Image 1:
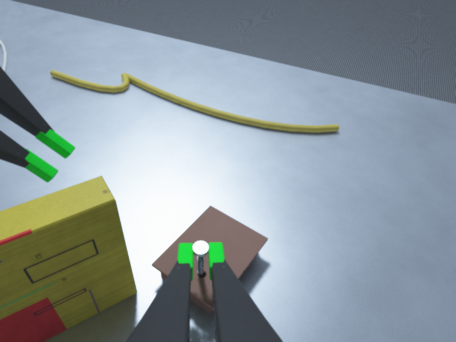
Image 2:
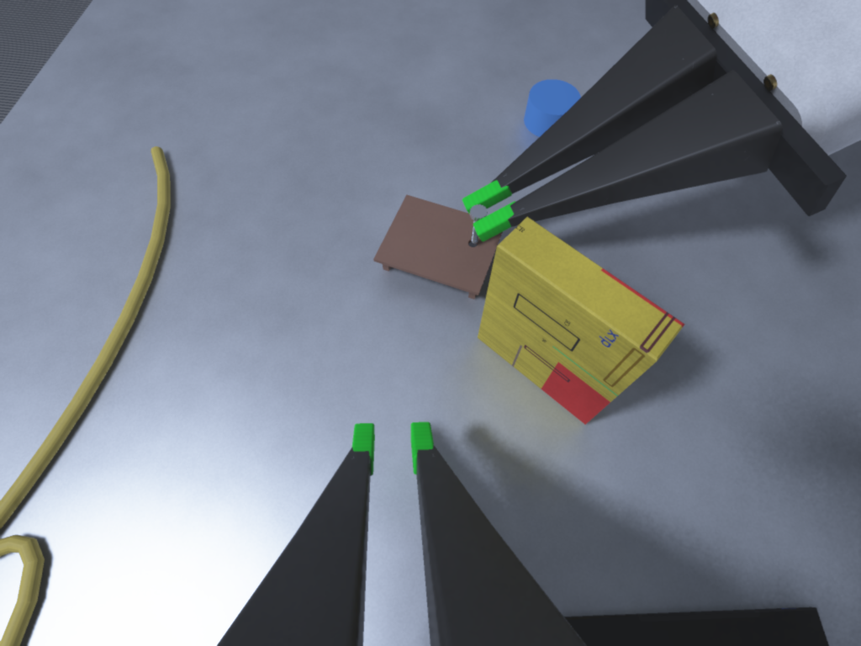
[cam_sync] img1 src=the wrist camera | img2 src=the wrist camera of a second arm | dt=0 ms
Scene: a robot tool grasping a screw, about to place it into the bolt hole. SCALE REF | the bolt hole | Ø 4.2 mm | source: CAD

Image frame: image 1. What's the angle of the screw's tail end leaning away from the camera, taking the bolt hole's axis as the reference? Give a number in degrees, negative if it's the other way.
0.0
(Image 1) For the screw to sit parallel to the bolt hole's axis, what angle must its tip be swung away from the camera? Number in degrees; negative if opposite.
0.0
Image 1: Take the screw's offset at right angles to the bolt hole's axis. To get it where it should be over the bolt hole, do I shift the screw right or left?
right
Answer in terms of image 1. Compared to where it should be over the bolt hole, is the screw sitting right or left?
left
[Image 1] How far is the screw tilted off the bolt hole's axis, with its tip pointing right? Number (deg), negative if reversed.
0.0
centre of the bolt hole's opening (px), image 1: (202, 274)
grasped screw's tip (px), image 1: (200, 271)
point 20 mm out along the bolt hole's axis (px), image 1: (202, 250)
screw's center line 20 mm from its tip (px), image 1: (200, 247)
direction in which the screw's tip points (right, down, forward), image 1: [-0.06, 0.73, 0.68]
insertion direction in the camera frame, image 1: [-0.06, 0.73, 0.68]
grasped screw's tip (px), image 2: (474, 240)
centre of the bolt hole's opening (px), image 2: (473, 243)
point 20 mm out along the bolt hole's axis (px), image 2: (476, 214)
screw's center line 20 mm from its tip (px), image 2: (478, 211)
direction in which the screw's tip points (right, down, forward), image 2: [0.00, 0.44, 0.90]
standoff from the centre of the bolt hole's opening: 2.7 mm
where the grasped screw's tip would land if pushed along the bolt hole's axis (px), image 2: (474, 244)
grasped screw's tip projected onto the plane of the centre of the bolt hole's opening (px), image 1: (200, 274)
